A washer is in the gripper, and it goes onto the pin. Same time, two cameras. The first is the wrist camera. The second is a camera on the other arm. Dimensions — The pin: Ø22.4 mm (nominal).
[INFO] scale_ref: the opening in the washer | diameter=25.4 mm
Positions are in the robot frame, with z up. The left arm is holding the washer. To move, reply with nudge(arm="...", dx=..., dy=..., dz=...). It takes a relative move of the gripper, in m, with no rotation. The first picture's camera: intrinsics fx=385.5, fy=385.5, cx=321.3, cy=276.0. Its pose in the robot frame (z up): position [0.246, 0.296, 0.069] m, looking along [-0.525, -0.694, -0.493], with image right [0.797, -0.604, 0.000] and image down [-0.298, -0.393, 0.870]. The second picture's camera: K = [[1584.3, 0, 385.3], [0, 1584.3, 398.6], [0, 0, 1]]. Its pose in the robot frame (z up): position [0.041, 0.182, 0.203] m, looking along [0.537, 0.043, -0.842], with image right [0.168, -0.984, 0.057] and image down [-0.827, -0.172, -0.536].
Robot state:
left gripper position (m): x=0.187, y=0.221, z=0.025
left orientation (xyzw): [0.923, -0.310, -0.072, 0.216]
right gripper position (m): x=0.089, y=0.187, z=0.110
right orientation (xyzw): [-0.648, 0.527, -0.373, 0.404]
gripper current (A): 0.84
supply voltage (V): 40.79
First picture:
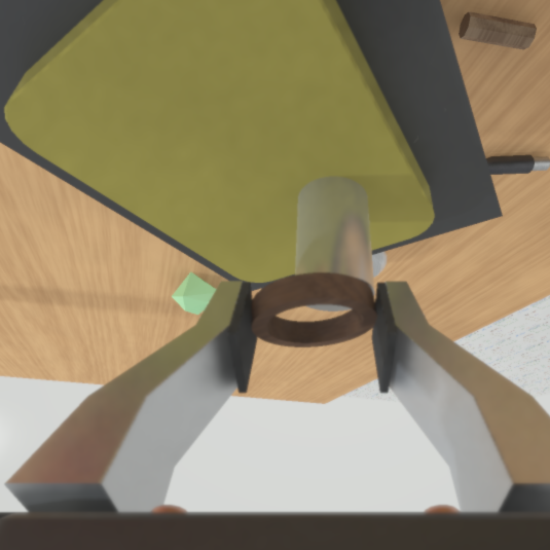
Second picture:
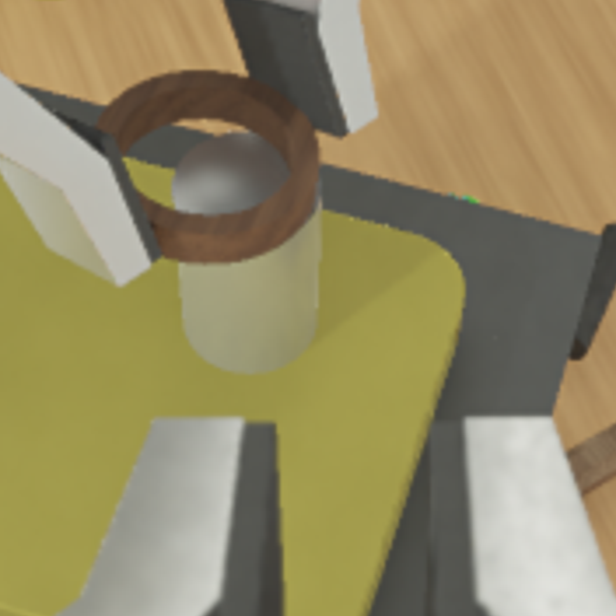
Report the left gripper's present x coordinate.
0.187 m

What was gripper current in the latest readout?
0.84 A

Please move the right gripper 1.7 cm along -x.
nudge(arm="right", dx=-0.017, dy=0.000, dz=0.000)
